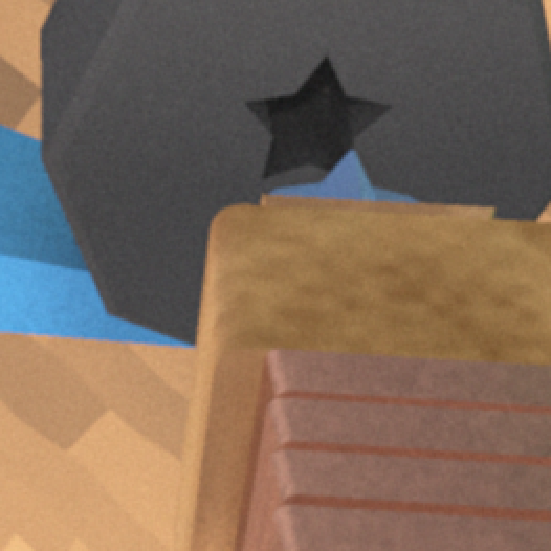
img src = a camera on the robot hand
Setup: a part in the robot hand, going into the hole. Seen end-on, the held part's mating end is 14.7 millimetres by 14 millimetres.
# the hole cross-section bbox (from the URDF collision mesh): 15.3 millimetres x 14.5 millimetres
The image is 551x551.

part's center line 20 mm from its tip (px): (354, 340)
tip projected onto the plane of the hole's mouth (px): (316, 112)
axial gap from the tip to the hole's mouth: 18 mm
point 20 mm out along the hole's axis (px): (340, 236)
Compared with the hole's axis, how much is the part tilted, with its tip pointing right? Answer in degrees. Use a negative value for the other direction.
3
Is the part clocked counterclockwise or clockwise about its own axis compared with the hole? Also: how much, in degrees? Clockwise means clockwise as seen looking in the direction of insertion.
0°
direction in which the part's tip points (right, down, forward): [0.07, -0.70, 0.71]
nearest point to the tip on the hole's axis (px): (337, 225)
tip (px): (339, 211)
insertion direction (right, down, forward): [0.01, -0.70, 0.72]
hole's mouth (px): (315, 126)
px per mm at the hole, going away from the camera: 8.5
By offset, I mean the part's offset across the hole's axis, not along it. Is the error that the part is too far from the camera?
No
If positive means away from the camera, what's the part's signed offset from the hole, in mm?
-2 mm
